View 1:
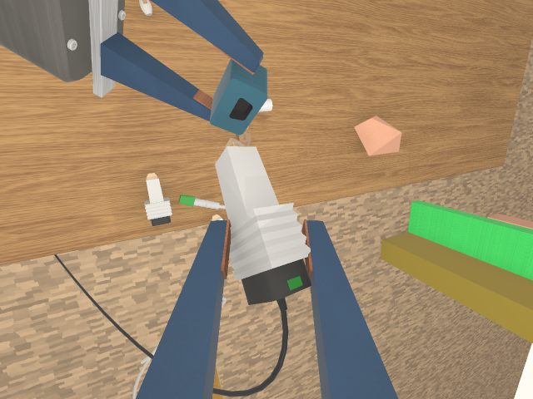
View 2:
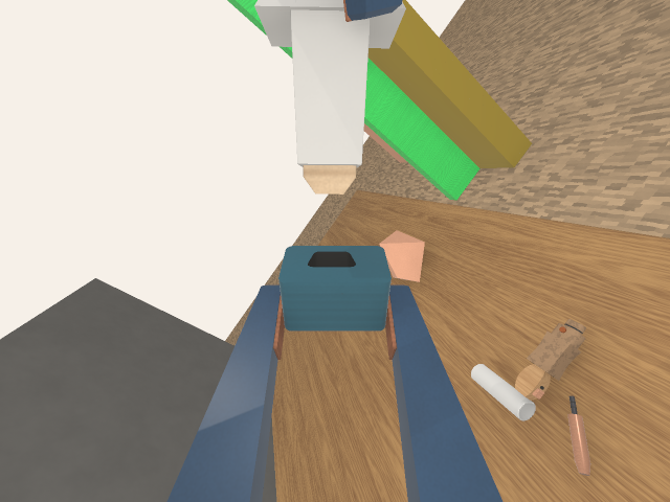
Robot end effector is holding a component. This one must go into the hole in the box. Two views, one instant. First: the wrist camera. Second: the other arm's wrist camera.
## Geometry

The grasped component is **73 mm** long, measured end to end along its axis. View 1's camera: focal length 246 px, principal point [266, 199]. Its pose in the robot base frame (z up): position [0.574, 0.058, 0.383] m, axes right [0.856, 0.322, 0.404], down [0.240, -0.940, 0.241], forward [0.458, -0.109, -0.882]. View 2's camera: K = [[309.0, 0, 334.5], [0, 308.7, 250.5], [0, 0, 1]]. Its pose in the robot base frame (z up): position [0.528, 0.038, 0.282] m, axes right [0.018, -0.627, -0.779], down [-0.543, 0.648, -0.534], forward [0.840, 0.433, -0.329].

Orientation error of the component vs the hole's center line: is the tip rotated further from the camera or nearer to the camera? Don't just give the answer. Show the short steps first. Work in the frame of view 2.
If it were straight, the component would be seen about 68° from end-on
It's seen about 89° from end-on
Its back end leans 89 - 68 = 21° further from the camera, so its tip points nearer to the camera
So: Nearer
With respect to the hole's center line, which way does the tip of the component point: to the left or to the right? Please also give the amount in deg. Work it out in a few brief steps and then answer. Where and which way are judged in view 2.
Tip at [329, 193]
30 mm back along its center line: [330, 74]
If it were straight, that would be at [328, 67]
The difference has a component of 1.9 px to the right
At about 4.18 px/mm, that's 1.9 / 4.18 = 0.5 mm
Its back end leans asin(0.5 / 30) = 1° that way, so its tip points to the left
So: Left, 1 degree
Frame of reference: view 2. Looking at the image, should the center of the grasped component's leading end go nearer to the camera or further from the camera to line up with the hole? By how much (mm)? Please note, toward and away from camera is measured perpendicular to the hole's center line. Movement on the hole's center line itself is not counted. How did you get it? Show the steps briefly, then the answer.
View 2: tip at [329, 193], hole at [331, 258]
View 1: tip at [231, 142], hole at [241, 110]
Let g be the gap along the axis, d the offset away from view 2's camera, and s the offset to the right in view 2
s ≈ -0.5 mm
In view 2 it looks 17.9 mm out along the axis: 0.83 g + 0.56 d = 17.9
In view 1 it looks -4.1 mm across the axis (right is positive): 0.93 d - 0.36 s = -4.1
Solving: g = 24.7 mm, d = -4.6 mm
So: Further, 4.6 mm
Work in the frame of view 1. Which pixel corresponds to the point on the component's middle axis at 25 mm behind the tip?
[245, 188]
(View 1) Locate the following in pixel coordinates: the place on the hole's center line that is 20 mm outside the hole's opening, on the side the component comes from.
[239, 138]
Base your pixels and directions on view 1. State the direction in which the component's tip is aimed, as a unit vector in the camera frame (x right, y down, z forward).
[-0.31, -0.91, 0.27]
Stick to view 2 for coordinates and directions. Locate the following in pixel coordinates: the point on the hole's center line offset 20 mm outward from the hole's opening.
[331, 203]
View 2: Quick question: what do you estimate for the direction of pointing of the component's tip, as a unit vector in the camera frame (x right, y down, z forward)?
[-0.01, 0.98, 0.21]
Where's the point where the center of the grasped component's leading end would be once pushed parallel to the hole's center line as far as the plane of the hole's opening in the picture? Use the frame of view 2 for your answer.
[330, 267]
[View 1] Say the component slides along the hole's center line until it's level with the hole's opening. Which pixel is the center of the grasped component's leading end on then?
[234, 106]
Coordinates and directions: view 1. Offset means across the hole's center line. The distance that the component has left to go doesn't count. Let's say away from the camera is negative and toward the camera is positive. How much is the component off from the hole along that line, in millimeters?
+2.0 mm
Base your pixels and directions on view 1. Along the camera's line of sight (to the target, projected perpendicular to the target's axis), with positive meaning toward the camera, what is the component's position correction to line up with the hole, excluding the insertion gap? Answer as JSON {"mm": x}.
{"mm": -2.0}
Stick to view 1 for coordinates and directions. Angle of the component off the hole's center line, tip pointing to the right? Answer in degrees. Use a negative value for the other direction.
-19
